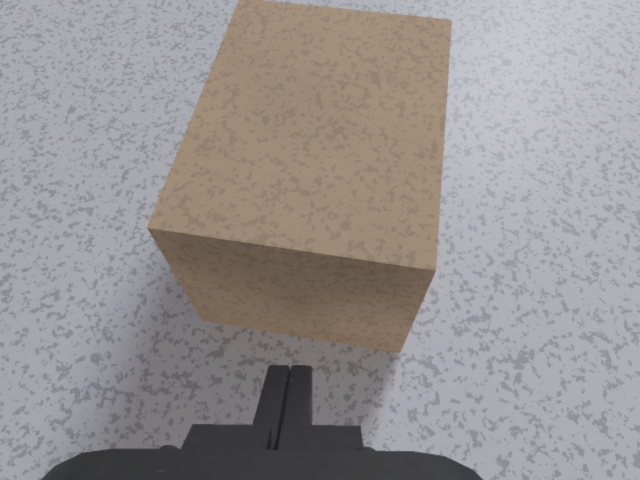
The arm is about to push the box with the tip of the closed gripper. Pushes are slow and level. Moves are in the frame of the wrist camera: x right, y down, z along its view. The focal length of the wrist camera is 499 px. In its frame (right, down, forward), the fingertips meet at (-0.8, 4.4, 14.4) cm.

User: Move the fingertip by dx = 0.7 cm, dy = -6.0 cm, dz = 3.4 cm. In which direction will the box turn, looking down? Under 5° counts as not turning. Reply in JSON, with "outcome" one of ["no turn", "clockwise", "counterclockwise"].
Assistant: {"outcome": "no turn"}

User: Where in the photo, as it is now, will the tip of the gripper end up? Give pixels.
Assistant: (316, 196)
